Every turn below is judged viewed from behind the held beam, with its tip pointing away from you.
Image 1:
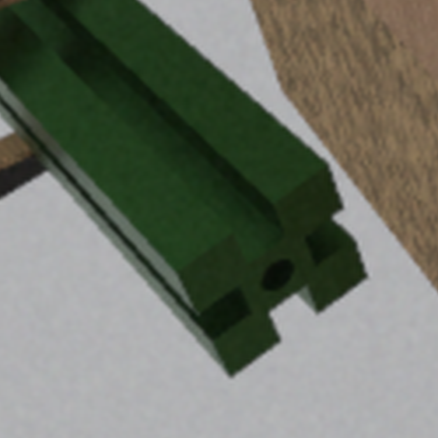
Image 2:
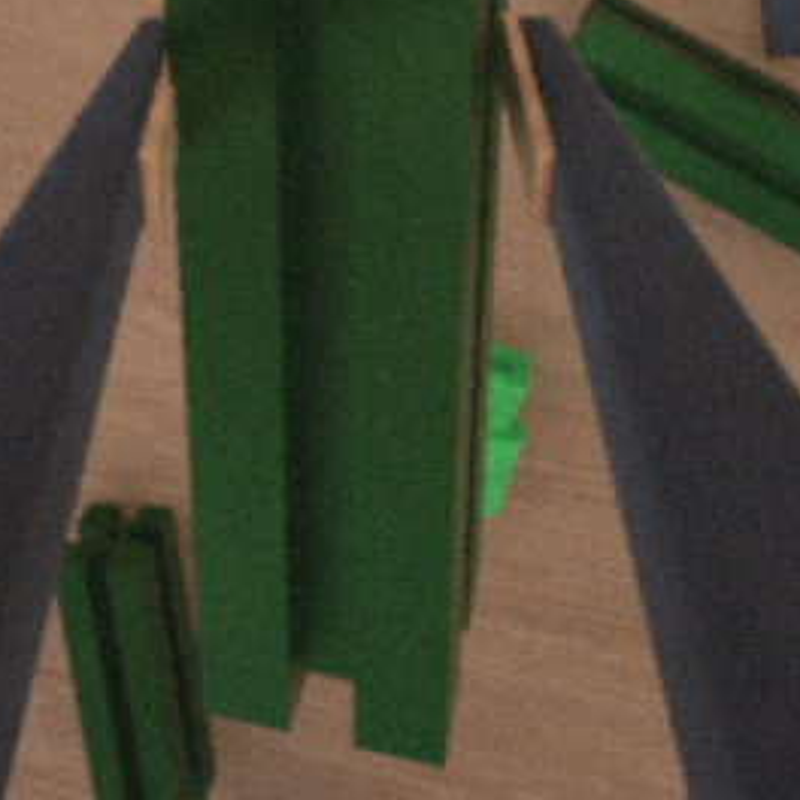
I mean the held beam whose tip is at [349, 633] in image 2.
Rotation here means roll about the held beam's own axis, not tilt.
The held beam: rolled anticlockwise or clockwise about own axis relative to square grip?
Clockwise
